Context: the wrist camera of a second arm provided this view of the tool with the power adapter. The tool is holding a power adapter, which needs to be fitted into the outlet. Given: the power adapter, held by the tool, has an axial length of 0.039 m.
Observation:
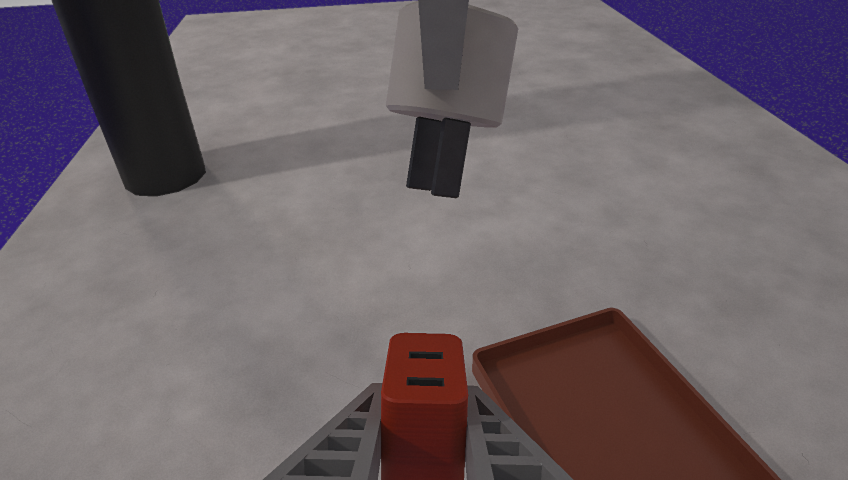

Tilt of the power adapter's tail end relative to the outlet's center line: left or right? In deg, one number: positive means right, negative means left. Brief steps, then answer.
Tip at (431, 193)
20 mm back along its center line: (445, 104)
If it were straight, that would be at (433, 103)
The difference has a component of 11.8 px right
At about 4.52 px/mm, that's 11.8 / 4.52 = 2.6 mm
Its tail end leans asin(2.6 / 20) = 7° that way, so its tip points left
Answer: 7
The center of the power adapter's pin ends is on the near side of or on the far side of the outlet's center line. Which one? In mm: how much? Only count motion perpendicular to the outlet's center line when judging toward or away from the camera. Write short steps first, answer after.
Tip at (431, 193), outlet at (425, 367)
Gap along the axis ≈ 40.7 mm
Pushed straight in, it lands at (427, 354)
Its miss has a component of 13.6 px to the far side
Scale that way ≈ 1.98 px/mm
Offset = 13.6 / 1.98 = 6.9 mm
Answer: 6.9 mm to the far side
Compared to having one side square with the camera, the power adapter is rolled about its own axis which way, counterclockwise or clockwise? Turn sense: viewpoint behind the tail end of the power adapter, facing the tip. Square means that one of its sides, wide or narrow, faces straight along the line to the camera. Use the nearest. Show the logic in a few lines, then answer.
Across its tip, its midline runs from (419, 191) to (443, 194)
Square to the camera, that would run from (417, 190) to (444, 195)
So it's rolled about 29° counterclockwise
Answer: Counterclockwise
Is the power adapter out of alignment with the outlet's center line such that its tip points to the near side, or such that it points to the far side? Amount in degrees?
7° to the near side
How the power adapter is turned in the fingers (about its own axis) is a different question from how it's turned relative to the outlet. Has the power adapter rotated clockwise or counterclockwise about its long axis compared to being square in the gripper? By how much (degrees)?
29° counterclockwise
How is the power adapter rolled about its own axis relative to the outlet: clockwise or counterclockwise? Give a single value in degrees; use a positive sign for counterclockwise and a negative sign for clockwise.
27
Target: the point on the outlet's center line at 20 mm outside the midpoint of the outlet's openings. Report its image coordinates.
(427, 288)
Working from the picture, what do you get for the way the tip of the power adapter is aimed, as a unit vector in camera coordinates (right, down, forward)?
[-0.15, 0.98, 0.16]
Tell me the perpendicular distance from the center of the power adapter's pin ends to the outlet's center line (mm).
6.9
